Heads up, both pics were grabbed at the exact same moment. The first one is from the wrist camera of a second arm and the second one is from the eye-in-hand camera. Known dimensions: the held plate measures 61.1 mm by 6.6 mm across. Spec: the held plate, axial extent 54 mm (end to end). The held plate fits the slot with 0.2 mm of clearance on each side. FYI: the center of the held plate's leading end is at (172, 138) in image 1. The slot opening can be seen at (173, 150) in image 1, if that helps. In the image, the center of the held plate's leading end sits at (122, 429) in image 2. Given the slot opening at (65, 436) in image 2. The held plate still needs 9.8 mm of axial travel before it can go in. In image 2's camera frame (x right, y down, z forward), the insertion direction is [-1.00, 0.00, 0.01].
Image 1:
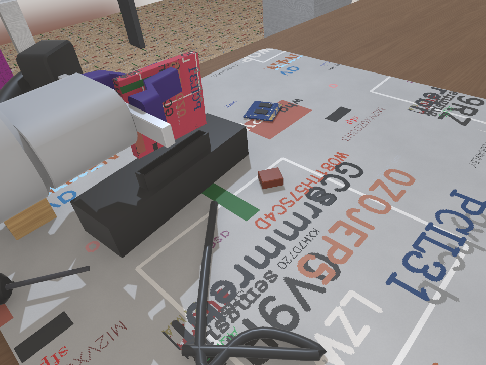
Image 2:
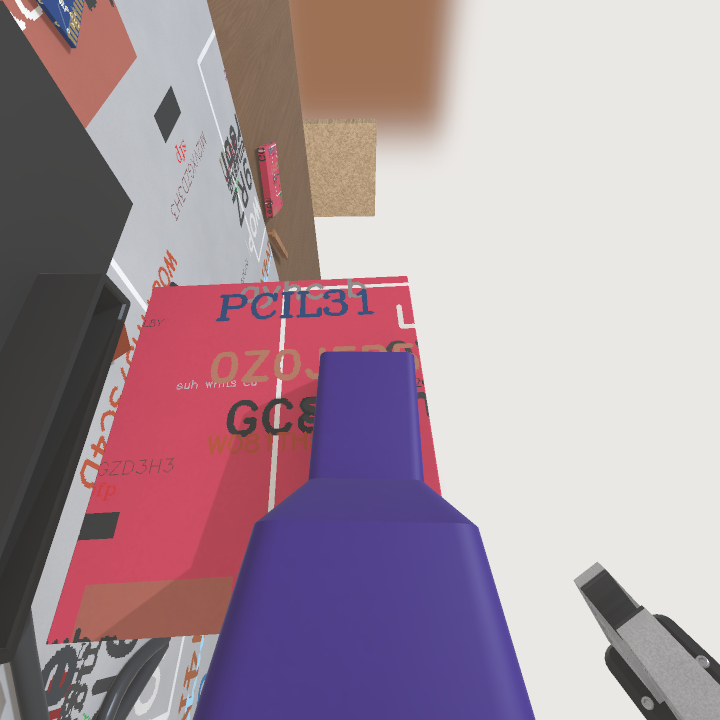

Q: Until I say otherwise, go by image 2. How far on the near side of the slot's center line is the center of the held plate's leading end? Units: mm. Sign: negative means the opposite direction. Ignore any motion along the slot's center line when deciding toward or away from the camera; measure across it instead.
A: -0.3
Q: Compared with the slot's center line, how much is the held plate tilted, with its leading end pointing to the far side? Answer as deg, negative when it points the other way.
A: -1.2
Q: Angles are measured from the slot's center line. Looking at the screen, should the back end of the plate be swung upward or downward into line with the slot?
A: downward
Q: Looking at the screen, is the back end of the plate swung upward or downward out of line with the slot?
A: upward
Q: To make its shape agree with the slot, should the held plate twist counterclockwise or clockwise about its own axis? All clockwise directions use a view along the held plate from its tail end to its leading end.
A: counterclockwise
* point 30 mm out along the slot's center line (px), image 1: (164, 114)
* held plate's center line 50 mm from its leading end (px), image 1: (159, 70)
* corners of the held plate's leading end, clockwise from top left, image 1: (133, 155), (200, 121), (206, 123), (138, 158)
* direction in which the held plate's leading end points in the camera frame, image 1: [0.04, 0.79, 0.61]
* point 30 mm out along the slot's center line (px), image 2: (235, 436)
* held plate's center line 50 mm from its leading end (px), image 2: (405, 415)
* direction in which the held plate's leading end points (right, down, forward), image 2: [-1.00, 0.05, -0.02]
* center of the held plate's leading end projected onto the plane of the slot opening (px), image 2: (67, 430)
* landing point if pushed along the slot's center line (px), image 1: (174, 149)
